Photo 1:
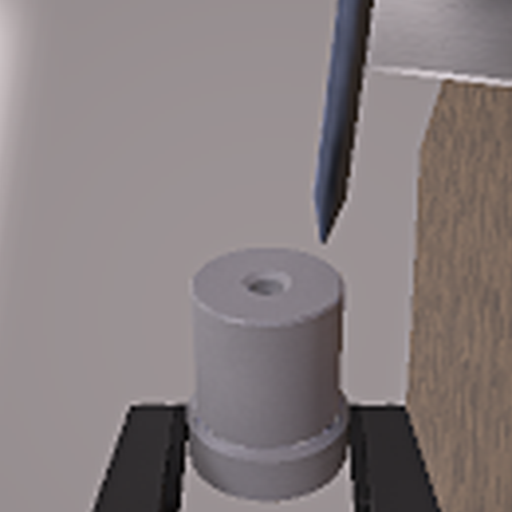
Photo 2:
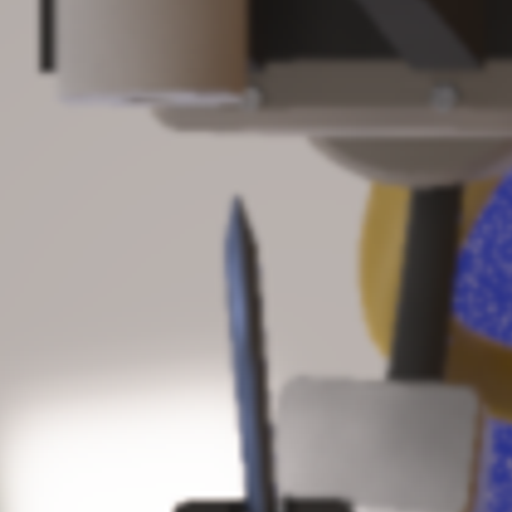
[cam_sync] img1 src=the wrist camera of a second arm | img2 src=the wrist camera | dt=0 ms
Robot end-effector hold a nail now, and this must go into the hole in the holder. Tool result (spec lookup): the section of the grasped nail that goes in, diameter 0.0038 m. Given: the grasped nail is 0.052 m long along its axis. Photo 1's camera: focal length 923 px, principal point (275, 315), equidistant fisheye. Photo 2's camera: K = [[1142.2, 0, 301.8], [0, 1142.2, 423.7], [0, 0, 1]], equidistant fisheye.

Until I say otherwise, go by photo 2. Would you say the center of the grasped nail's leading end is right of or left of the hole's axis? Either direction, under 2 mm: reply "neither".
Right
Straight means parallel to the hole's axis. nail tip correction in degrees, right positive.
4
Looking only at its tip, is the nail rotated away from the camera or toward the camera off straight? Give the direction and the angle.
Away from the camera, 6°
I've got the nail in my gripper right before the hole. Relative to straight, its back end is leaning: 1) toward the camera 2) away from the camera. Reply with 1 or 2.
1
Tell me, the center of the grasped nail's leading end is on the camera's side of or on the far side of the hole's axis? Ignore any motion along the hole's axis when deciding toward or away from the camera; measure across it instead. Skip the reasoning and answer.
Far side
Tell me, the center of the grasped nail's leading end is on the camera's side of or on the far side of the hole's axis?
Far side
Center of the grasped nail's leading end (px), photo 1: (323, 243)
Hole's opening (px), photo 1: (267, 282)
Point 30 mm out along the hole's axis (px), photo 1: (266, 49)
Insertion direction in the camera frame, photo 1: [0.00, 0.85, 0.53]
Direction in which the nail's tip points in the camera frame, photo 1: [-0.11, 0.88, 0.46]
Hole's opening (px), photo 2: (150, 100)
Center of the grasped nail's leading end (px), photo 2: (236, 194)
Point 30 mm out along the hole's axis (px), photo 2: (153, 390)
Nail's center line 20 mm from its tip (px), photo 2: (251, 380)
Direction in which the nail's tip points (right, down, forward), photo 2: [-0.07, -0.99, -0.11]
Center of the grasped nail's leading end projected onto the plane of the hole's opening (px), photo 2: (236, 103)
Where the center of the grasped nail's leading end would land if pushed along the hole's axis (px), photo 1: (320, 317)
